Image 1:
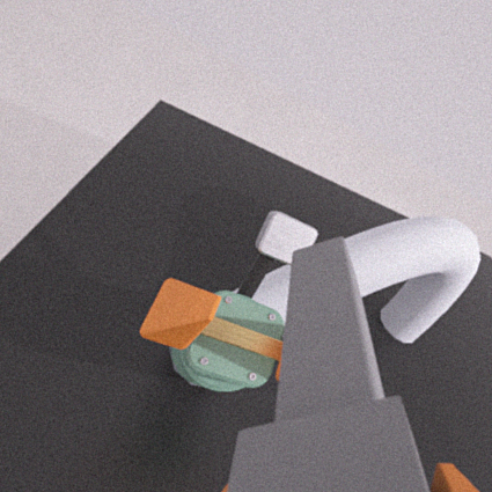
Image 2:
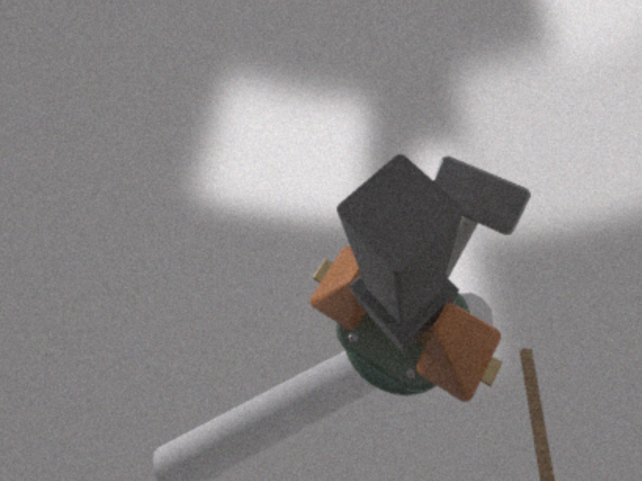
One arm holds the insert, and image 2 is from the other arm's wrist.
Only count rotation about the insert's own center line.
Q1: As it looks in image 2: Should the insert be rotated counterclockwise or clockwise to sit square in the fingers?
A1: counterclockwise
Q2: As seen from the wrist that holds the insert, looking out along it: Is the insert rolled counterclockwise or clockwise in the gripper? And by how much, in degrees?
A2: counterclockwise, 17 degrees
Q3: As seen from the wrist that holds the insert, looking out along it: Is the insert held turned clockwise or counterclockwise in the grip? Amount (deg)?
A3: counterclockwise, 17 degrees
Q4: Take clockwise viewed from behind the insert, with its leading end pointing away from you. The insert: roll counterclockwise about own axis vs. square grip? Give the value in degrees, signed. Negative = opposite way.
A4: 17
